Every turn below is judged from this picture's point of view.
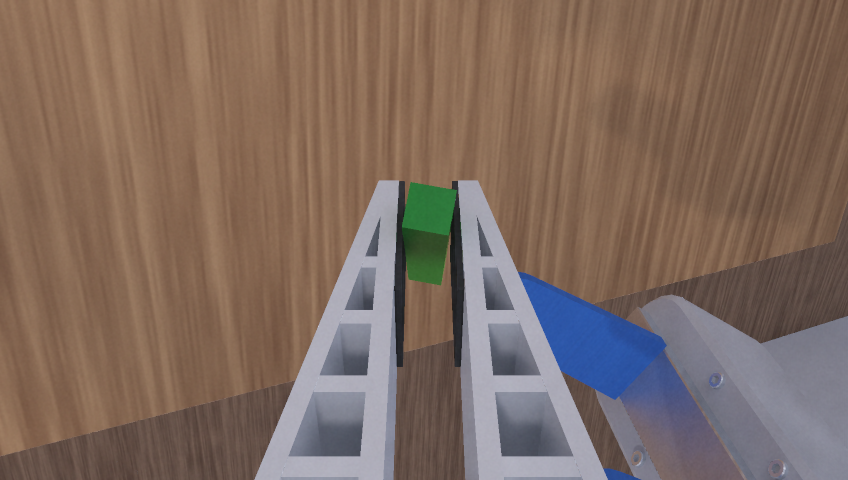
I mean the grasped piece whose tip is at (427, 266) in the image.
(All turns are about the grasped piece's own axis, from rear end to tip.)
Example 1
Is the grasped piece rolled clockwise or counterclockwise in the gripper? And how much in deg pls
clockwise, 10°

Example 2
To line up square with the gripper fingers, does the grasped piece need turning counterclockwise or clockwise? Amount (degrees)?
counterclockwise, 10°
